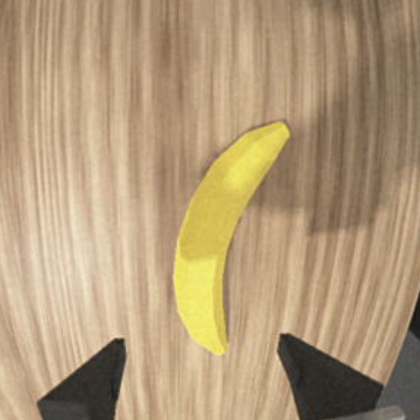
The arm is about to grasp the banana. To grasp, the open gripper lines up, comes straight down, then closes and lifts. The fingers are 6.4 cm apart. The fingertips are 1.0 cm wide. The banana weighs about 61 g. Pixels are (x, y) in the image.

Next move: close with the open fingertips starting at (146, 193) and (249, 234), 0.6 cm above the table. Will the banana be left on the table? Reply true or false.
false
